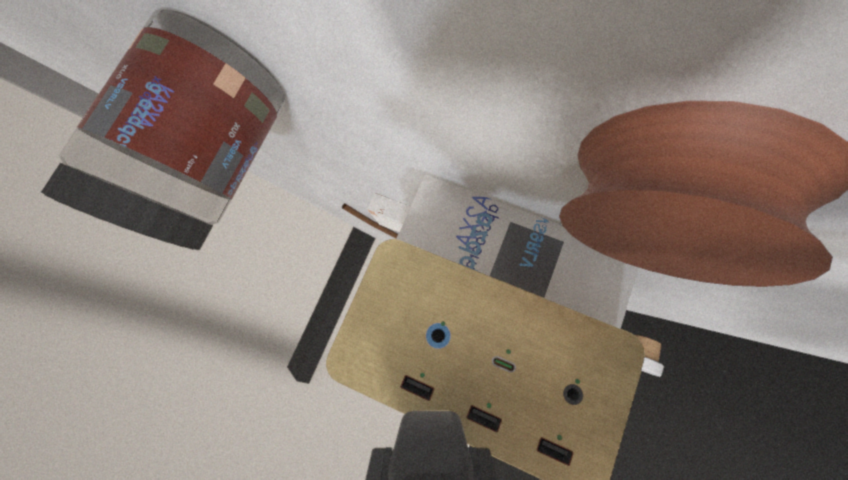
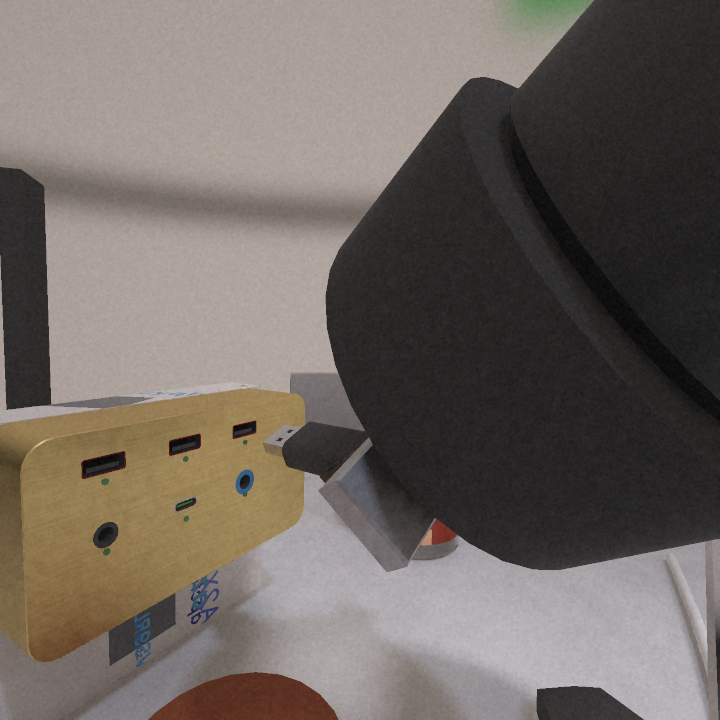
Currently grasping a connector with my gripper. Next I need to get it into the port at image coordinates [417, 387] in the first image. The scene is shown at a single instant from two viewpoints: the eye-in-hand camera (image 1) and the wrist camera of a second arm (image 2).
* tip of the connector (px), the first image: [431, 417]
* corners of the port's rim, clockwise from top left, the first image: [405, 375], [433, 388], [429, 400], [400, 387]
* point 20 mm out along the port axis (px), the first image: [411, 398]
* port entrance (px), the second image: [244, 429]
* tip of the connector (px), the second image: [275, 438]
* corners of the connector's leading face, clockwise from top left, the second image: [261, 442], [284, 423], [287, 434], [265, 452]
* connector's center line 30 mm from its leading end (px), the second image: [341, 453]
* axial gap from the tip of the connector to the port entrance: 23.6 mm
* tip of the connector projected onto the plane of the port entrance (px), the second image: [229, 429]
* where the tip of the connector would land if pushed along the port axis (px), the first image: [434, 400]
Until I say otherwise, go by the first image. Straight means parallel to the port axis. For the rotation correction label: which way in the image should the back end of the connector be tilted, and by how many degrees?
Left, 3°
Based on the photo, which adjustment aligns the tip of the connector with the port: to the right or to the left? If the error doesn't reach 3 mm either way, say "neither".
left
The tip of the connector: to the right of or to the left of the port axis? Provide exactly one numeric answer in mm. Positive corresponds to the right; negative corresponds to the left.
6.8
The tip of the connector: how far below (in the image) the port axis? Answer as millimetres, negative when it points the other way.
4.7
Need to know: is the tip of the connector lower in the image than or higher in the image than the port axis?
lower
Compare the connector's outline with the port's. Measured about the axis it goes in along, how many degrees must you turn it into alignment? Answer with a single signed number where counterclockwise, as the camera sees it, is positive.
-23 degrees
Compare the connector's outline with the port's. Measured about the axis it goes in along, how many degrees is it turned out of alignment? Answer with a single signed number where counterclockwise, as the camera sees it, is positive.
+23 degrees
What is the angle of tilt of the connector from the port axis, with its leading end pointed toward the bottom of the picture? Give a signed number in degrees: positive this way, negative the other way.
-1
